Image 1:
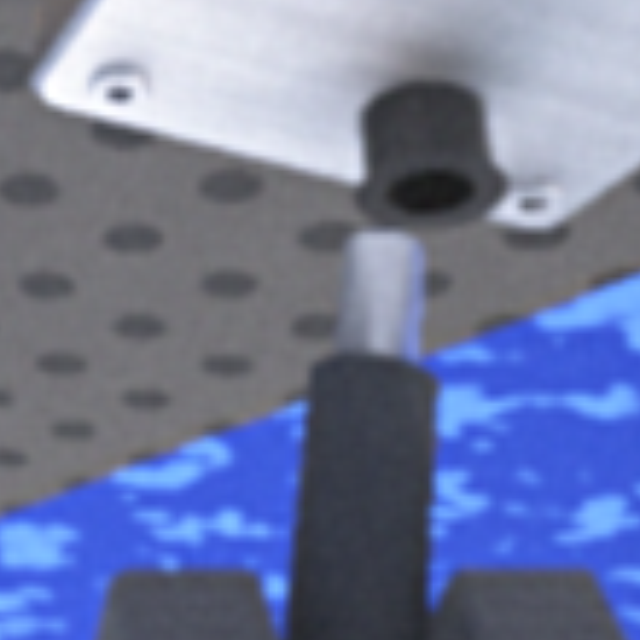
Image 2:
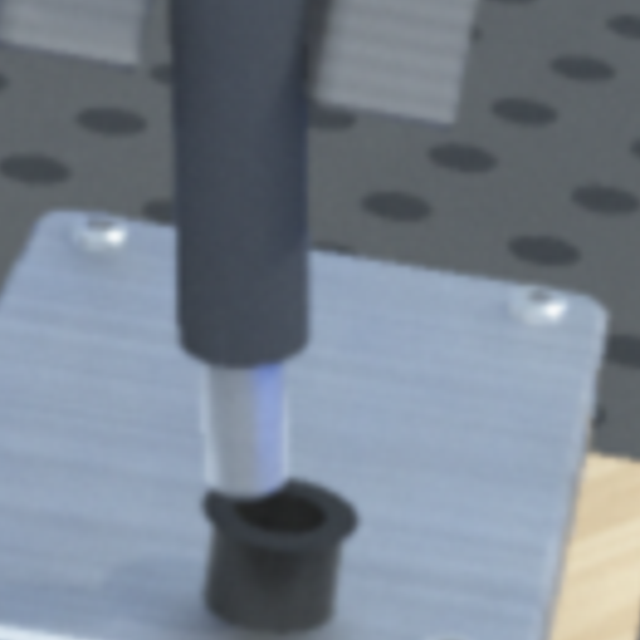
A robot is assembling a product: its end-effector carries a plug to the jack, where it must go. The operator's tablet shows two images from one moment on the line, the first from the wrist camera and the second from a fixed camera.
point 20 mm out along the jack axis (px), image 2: [315, 238]
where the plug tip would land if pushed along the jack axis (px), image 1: [380, 204]
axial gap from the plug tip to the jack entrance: 3 mm
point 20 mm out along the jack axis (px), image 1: [461, 454]
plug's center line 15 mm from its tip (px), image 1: [369, 434]
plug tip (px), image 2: [246, 484]
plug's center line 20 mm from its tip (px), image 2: [241, 212]
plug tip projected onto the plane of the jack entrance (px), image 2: [241, 526]

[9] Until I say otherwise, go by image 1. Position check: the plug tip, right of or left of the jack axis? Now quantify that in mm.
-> 3 mm left

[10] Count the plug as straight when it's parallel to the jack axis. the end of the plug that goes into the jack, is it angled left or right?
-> right
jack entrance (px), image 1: [430, 192]
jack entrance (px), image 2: [280, 512]
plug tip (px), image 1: [384, 241]

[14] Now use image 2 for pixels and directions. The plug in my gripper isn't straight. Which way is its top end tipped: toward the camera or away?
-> Toward the camera.

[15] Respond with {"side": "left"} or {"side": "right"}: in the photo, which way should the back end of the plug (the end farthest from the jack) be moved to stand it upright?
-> {"side": "right"}

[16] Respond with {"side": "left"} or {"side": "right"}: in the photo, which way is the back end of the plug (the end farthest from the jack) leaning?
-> {"side": "left"}
